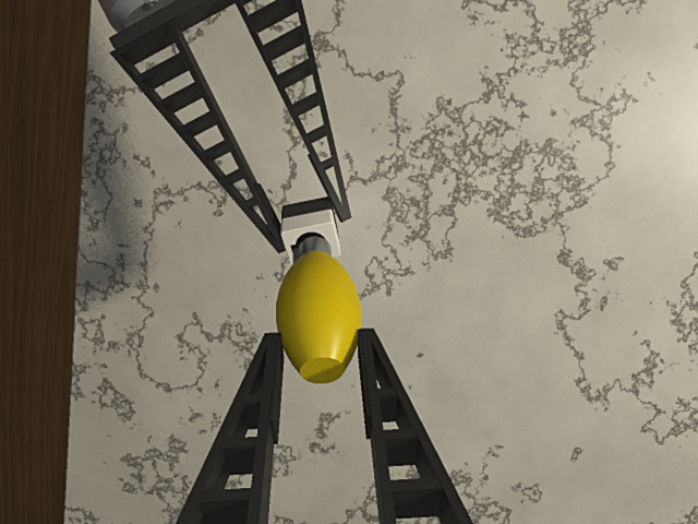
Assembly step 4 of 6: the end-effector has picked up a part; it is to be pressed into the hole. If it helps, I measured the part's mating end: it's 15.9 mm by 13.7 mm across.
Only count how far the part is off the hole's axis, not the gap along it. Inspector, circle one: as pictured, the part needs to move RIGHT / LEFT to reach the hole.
Left

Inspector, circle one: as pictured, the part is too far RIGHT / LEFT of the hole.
Right

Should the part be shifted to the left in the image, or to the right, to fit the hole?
It should be shifted to the left.

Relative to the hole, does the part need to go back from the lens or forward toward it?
Back from the lens, 7.3 mm.

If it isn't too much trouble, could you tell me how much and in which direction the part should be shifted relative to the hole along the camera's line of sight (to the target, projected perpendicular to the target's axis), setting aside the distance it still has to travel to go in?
7.3 mm away from the camera

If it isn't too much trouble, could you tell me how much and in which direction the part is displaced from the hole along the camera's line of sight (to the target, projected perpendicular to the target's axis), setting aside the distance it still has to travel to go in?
7.3 mm toward the camera

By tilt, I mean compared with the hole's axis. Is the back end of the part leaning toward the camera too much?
No

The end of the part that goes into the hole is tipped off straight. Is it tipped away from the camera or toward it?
toward
